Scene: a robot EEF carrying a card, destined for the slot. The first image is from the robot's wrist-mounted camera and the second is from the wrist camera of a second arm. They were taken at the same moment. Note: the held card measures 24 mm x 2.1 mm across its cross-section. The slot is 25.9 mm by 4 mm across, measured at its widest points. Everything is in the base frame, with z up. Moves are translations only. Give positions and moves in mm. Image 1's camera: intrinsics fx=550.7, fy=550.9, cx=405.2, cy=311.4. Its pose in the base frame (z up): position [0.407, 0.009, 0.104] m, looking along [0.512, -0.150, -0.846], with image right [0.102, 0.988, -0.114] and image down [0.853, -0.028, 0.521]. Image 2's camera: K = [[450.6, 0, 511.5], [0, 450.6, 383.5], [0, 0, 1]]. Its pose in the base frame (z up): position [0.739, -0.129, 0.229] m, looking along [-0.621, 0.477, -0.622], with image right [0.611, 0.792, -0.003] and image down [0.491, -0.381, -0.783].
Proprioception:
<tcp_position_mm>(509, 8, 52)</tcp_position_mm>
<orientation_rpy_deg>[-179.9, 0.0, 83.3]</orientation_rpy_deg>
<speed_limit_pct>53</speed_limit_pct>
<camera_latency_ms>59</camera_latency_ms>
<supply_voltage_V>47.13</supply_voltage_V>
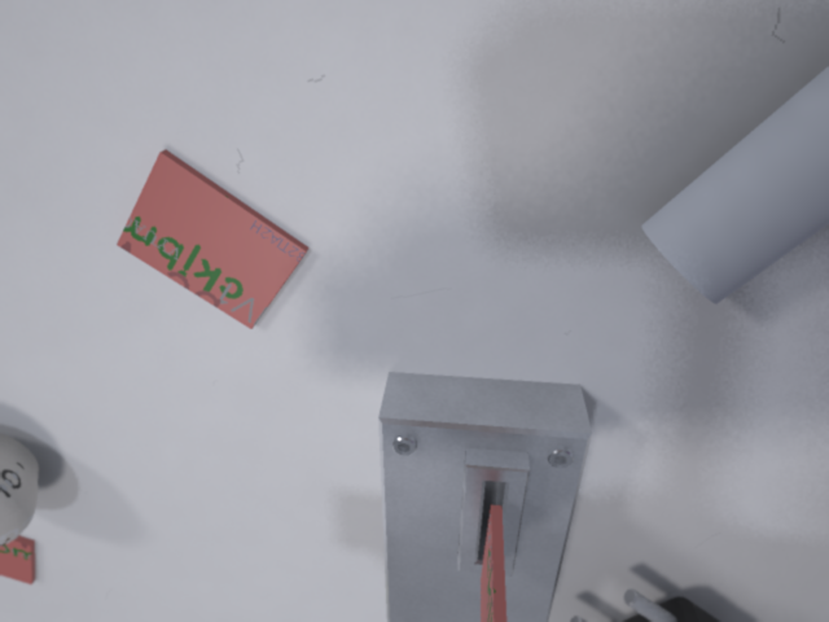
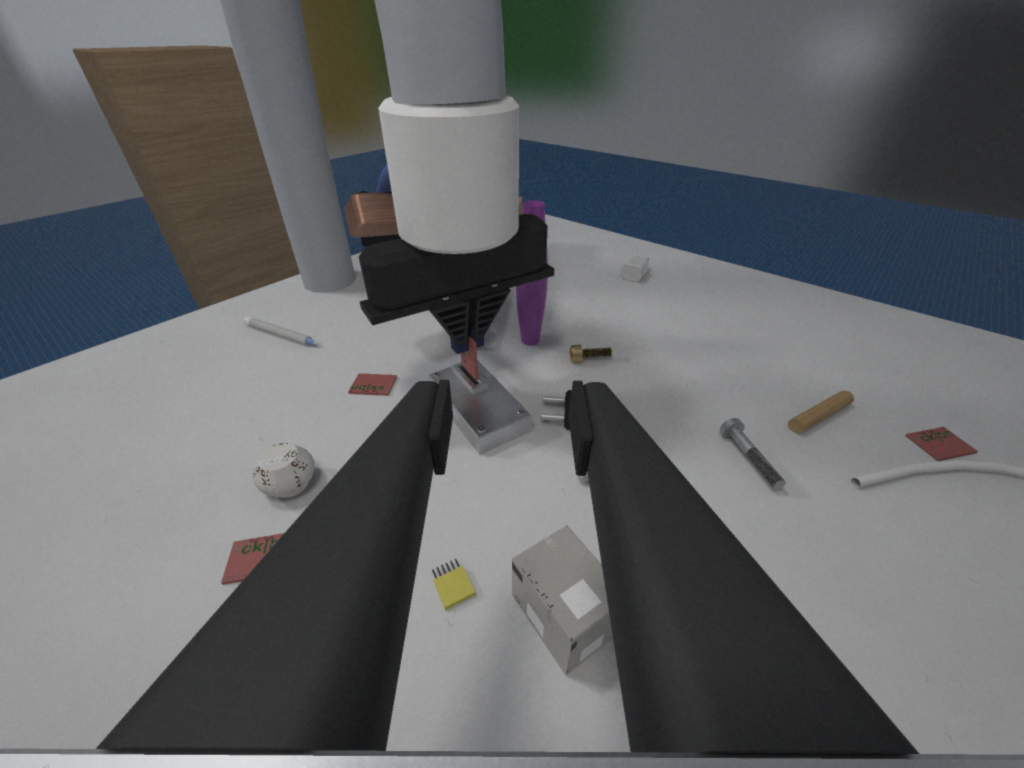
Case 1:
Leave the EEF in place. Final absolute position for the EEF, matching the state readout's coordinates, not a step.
(509, 8, 52)
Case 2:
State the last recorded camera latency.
59 ms
